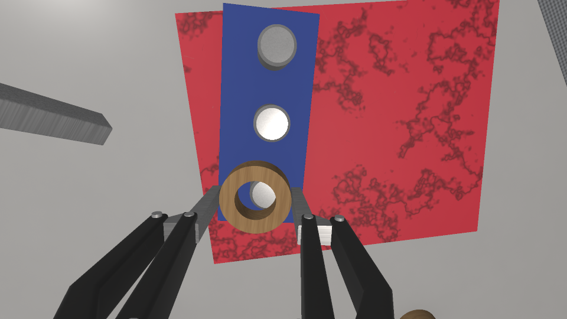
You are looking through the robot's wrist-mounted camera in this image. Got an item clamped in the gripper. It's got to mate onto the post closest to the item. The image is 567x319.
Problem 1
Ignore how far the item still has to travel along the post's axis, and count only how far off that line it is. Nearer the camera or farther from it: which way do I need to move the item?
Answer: Farther from it.
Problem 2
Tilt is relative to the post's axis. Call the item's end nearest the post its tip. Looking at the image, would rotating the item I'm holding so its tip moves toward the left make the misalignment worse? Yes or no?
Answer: No
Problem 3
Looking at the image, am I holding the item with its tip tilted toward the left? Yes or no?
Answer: No
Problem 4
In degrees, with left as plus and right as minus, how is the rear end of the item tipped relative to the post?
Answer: +5°
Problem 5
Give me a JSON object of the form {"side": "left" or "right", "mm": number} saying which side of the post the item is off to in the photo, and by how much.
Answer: {"side": "left", "mm": 7.0}
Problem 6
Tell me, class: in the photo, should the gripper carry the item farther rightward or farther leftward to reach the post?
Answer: It should carry it farther rightward.
